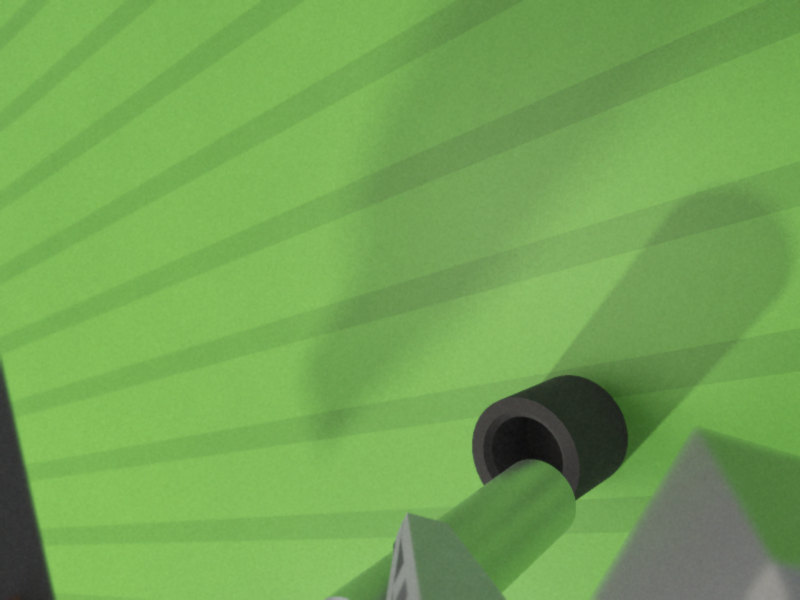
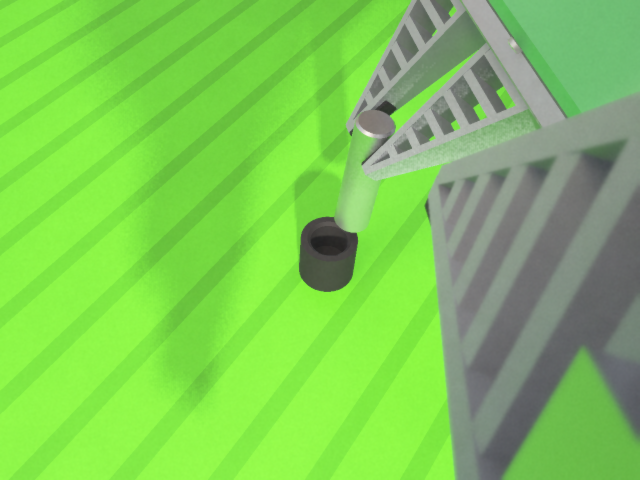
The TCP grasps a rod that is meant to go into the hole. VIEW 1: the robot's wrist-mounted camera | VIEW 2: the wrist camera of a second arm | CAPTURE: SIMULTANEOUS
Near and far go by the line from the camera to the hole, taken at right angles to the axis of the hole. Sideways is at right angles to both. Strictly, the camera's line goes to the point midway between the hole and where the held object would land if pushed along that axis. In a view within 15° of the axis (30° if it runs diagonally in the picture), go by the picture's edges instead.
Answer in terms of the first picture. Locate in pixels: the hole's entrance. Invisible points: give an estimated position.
(523, 458)
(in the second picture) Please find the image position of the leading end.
(351, 220)
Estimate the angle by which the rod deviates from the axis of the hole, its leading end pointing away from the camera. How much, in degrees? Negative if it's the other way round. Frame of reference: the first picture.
1
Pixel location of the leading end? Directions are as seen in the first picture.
(540, 496)
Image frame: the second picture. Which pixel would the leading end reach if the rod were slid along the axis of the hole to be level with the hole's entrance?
(349, 233)
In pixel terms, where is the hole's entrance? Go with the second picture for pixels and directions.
(329, 238)
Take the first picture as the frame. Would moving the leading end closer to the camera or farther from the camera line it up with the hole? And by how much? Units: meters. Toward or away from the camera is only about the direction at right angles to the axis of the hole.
farther, 0.004 m
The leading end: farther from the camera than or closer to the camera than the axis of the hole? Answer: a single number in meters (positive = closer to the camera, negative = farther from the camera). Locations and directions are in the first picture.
0.004
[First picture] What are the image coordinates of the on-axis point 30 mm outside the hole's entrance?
(402, 523)
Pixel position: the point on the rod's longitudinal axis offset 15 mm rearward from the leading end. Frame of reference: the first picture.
(488, 539)
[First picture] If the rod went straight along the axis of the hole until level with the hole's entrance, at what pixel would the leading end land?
(562, 482)
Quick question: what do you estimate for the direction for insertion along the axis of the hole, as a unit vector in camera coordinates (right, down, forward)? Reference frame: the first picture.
[0.63, -0.12, 0.77]
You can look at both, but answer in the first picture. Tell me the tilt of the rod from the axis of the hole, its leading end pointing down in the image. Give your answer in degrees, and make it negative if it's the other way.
-4
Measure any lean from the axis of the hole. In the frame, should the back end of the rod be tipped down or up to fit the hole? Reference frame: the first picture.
up
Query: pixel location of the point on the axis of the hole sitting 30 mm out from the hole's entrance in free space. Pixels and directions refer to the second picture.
(336, 176)
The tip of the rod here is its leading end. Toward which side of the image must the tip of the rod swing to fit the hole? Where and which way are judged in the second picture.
Right
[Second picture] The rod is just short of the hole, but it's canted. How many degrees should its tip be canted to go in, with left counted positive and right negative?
-4°
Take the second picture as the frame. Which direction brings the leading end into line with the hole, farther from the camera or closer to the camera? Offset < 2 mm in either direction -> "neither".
closer
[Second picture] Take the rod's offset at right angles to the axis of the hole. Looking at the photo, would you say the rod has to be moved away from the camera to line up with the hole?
No
